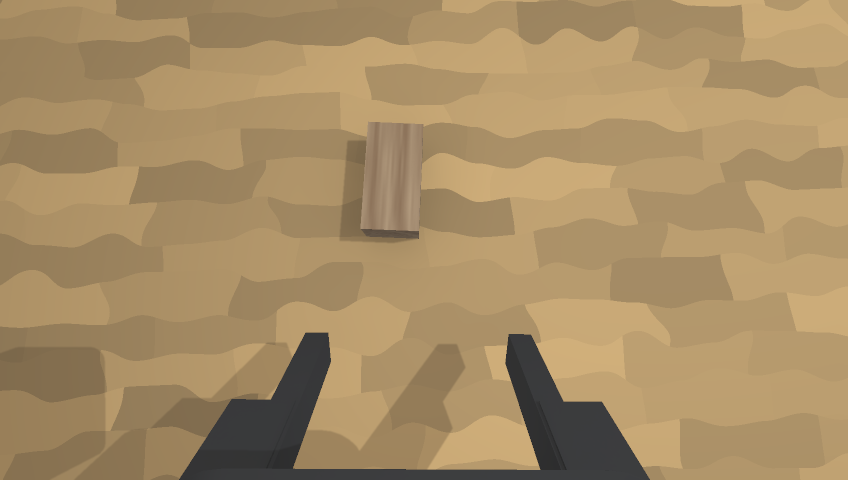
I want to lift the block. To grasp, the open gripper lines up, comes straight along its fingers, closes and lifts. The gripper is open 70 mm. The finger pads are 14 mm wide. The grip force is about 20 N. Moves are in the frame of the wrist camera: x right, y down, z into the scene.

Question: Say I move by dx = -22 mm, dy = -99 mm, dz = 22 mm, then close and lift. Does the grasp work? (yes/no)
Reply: no

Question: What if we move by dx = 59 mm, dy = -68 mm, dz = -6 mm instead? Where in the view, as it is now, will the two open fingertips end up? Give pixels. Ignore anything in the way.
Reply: (480, 170) and (664, 173)

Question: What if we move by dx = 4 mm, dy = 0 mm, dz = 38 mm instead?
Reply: (357, 323) and (496, 324)
